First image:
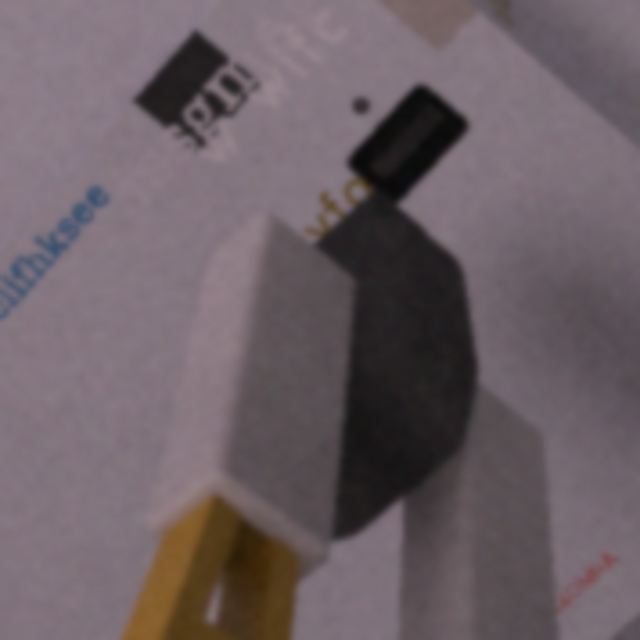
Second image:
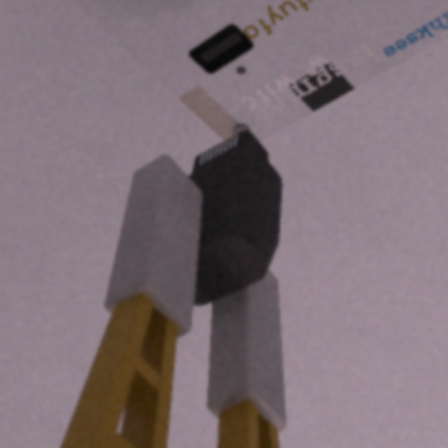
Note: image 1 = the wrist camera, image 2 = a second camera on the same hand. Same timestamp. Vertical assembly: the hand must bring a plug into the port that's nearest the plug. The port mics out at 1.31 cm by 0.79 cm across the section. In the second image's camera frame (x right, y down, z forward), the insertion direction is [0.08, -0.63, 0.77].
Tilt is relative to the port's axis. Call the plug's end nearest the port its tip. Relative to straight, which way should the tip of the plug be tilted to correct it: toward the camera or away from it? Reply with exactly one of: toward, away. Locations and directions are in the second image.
toward
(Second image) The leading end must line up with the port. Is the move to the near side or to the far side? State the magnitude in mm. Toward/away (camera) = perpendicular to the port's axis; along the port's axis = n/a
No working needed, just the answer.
near side, 0.4 mm
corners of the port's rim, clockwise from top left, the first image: [420, 78], [474, 124], [395, 208], [341, 163]
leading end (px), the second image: [231, 156]
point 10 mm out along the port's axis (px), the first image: [405, 174]
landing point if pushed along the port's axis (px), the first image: [371, 143]
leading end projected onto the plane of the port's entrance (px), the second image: [239, 52]
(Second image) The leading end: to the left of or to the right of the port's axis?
right
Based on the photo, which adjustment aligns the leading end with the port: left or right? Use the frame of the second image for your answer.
left
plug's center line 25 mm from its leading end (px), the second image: [216, 251]
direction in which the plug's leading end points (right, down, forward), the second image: [0.12, -0.51, 0.85]
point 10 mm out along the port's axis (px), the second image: [218, 78]
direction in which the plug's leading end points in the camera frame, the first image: [-0.02, -0.40, 0.92]
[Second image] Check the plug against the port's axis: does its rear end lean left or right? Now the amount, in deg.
left, 3°
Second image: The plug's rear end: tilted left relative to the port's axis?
yes
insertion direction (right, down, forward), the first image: [0.04, -0.27, 0.96]
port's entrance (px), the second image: [221, 49]
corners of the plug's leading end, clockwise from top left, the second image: [192, 157], [248, 126], [271, 155], [215, 184]
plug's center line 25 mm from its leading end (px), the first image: [360, 419]
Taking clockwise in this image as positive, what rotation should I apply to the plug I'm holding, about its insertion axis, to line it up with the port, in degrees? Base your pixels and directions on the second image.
-3°
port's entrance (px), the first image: [407, 144]
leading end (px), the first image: [356, 253]
